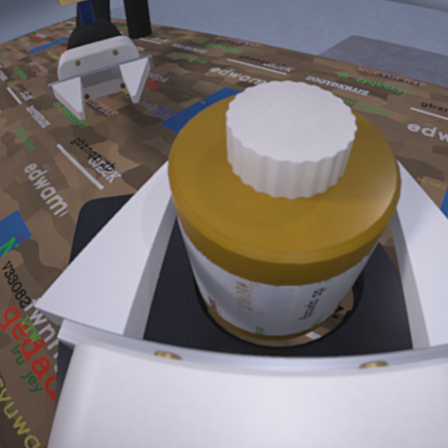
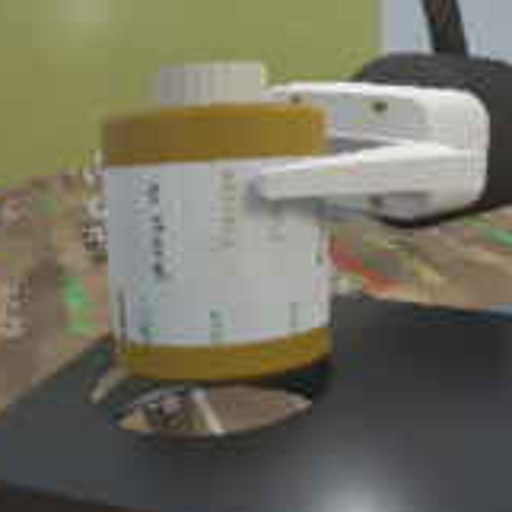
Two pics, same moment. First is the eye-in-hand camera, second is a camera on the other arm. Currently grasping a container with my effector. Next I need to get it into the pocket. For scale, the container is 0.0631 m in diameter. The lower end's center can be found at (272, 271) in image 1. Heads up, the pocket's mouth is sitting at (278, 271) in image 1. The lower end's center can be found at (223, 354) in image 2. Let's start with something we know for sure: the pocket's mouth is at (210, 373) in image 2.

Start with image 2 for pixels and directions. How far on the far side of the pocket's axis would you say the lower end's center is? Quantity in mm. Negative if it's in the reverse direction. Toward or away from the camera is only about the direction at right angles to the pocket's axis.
0.7

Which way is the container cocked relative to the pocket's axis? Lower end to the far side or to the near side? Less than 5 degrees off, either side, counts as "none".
Near side

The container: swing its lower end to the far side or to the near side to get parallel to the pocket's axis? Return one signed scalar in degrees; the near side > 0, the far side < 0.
-9

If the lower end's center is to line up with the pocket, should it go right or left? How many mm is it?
4.4 mm left

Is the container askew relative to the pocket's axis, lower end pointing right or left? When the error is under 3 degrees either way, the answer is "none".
none
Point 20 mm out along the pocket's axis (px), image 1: (277, 245)
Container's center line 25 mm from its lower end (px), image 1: (275, 243)
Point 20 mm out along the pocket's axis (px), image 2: (204, 311)
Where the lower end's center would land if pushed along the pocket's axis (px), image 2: (225, 371)
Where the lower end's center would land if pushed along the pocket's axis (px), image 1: (272, 278)

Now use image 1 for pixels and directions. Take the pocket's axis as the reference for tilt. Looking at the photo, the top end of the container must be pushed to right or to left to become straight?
left

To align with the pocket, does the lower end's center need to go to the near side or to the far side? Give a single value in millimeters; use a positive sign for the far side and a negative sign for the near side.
3.5

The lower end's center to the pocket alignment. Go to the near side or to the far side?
Far side
